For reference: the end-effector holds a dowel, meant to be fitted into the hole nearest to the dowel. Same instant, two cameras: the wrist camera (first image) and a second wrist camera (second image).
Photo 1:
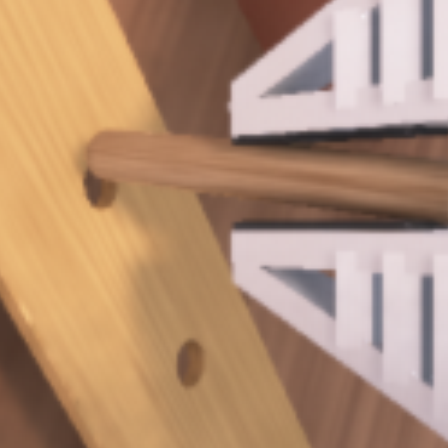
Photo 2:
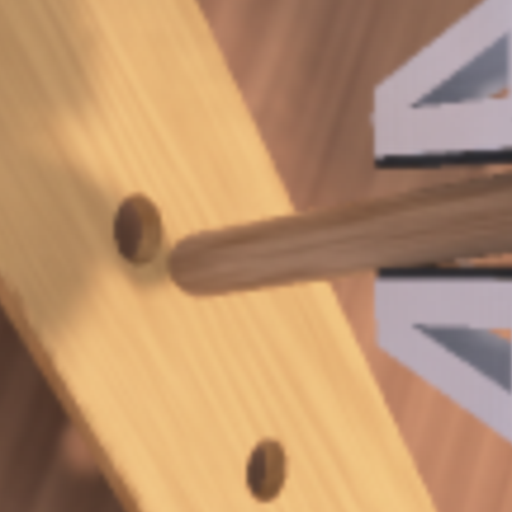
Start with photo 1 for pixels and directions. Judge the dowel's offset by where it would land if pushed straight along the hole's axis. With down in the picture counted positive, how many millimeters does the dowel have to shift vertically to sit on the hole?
3.2 mm
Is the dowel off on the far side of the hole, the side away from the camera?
No
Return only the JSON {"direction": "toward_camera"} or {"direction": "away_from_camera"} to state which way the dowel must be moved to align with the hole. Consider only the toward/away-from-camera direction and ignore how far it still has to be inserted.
{"direction": "away_from_camera"}
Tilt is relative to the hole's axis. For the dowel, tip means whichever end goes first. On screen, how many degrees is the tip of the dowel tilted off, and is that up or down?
7°, up
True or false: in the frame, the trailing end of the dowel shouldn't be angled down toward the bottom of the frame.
True
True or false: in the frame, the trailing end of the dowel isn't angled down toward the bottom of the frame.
False
